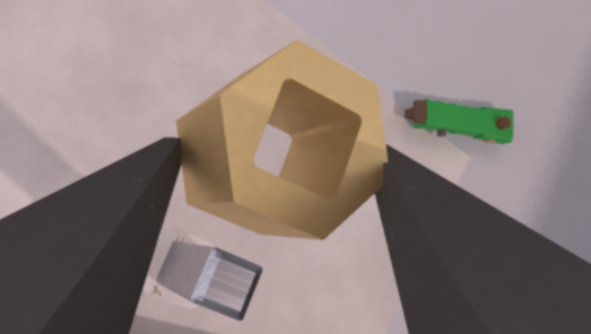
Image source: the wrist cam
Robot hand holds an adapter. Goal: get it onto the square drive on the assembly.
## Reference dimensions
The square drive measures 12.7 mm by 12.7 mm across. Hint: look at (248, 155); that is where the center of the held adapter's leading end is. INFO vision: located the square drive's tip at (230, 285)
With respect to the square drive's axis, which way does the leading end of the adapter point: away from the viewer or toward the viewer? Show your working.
If it were straight, the adapter would be seen about 19° from end-on
It's seen about 21° from end-on
Its back end leans 21 - 19 = 2° away from the viewer, so its leading end points toward the viewer
Answer: toward
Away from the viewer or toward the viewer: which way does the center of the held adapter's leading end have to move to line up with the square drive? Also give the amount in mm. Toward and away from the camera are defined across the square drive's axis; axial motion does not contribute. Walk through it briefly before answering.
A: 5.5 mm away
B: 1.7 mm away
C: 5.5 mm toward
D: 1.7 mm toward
Leading end at (248, 155), square drive at (230, 285)
Gap along the axis ≈ 27.3 mm
Pushed straight on, it lands at (209, 168)
Its miss has a component of 24.9 px toward the viewer
Scale that way ≈ 4.54 px/mm
Offset = 24.9 / 4.54 = 5.5 mm
Answer: A
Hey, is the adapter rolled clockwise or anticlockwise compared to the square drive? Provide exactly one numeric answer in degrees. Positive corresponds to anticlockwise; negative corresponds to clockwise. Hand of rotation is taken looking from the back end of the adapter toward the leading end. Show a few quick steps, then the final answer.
Across its leading end, its midline runs from (223, 219) to (272, 93)
Matched to the square drive, that would run from (221, 218) to (274, 94)
So it's rolled about 2° anticlockwise
Answer: +2
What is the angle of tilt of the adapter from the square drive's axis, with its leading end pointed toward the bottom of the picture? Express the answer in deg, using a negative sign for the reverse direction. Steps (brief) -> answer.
Leading end at (248, 155)
20 mm back along its center line: (297, 142)
If it were straight, that would be at (291, 140)
The difference has a component of 2.0 px toward the bottom of the picture
At about 6.95 px/mm, that's 2.0 / 6.95 = 0.3 mm
Its back end leans asin(0.3 / 20) = 1° that way, so its leading end points toward the top of the picture
Answer: -1
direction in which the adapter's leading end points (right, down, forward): [-0.41, 0.06, 0.91]
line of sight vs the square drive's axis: 17°
